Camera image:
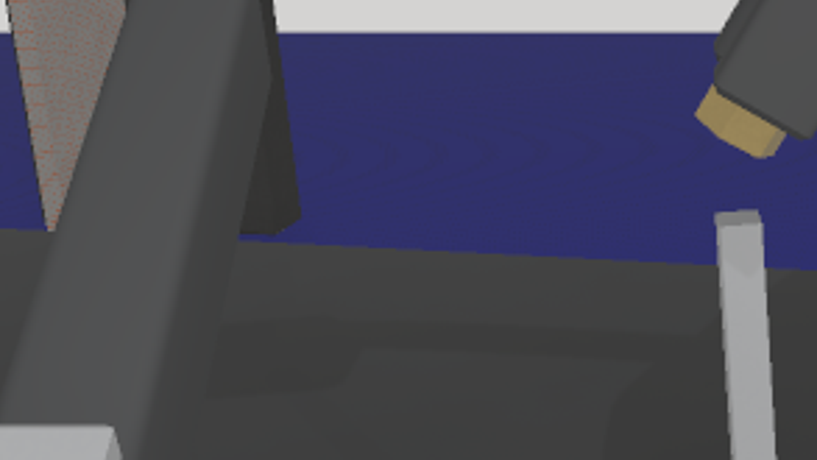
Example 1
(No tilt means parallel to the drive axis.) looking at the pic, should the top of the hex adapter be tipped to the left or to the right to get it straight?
left
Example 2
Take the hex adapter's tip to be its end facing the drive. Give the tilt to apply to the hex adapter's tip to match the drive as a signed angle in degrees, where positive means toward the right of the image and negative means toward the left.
+34.0°
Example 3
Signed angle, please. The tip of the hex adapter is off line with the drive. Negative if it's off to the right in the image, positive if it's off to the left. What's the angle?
34.0°
